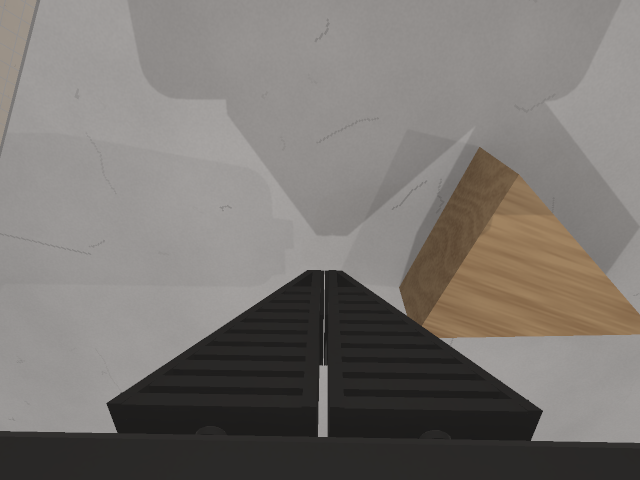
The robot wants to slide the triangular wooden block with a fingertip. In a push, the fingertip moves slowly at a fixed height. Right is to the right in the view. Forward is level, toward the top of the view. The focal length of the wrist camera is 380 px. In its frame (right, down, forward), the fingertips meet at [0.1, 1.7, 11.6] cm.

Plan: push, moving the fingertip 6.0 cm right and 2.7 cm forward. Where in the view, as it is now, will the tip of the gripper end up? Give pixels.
[548, 215]

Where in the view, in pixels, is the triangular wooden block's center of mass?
[509, 265]

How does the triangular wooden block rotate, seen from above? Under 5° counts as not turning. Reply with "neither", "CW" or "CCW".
CW
